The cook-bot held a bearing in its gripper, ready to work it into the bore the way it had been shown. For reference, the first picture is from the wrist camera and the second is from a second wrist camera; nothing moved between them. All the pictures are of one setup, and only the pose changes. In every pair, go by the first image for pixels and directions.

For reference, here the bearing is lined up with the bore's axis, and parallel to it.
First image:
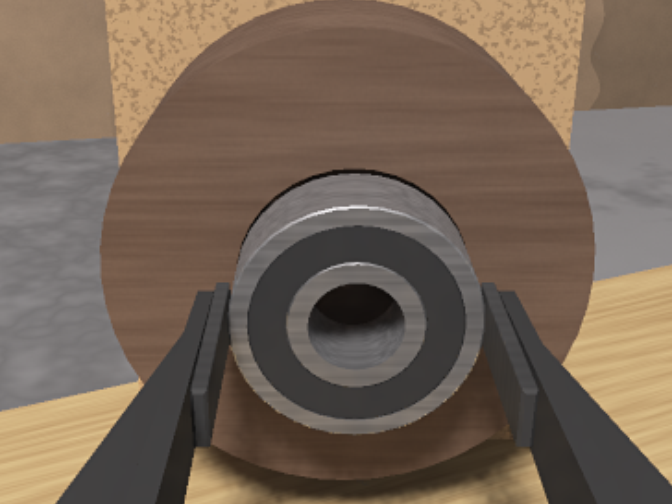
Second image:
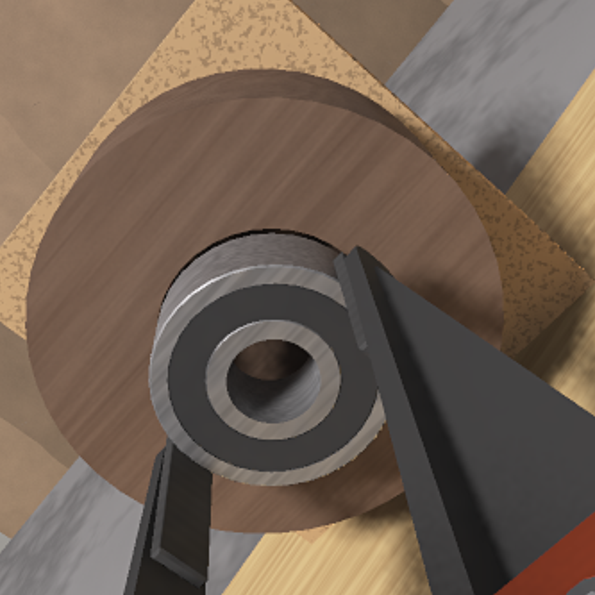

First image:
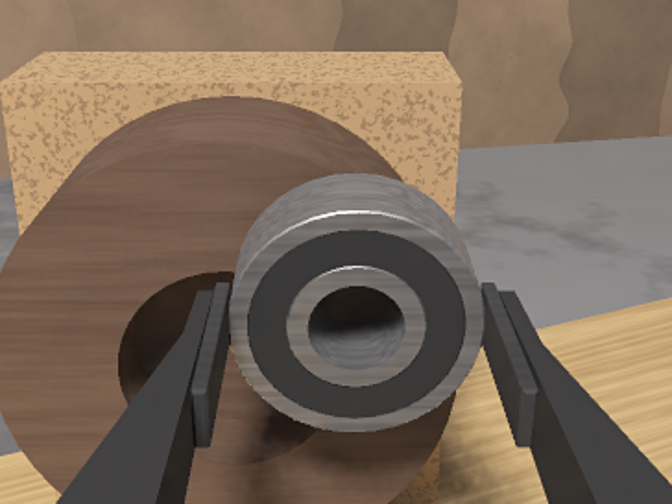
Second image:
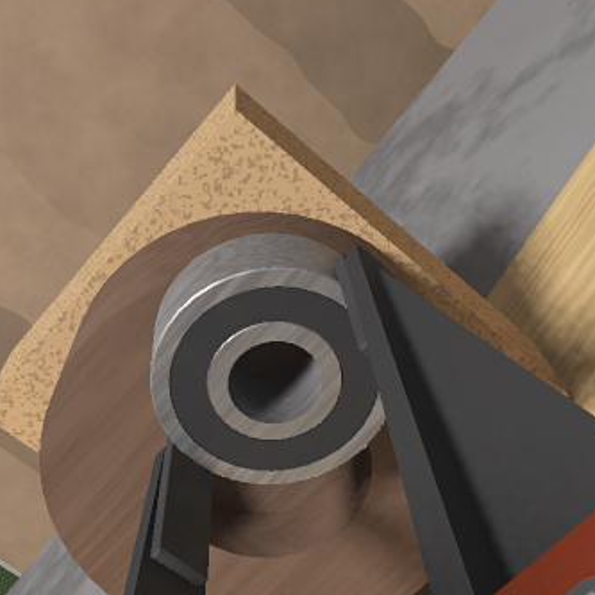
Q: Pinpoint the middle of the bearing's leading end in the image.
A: (353, 282)
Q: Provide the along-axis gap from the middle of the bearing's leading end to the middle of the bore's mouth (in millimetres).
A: 3 mm
